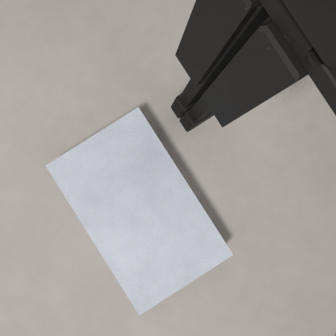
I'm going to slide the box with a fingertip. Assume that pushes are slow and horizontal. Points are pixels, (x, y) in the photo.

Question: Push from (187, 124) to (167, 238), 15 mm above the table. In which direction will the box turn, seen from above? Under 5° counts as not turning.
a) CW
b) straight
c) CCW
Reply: a
